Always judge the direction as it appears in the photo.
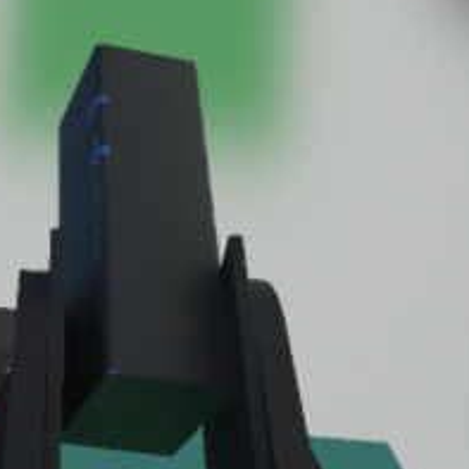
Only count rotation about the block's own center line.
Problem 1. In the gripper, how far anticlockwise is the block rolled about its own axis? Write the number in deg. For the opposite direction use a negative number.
-14.2
